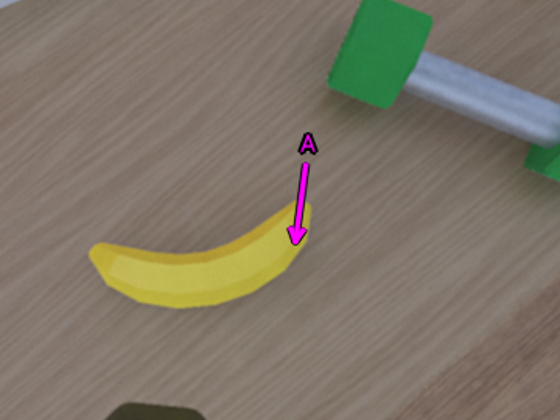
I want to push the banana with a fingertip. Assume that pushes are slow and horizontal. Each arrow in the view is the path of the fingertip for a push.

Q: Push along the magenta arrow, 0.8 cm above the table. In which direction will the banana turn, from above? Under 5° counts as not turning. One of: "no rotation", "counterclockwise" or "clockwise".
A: clockwise
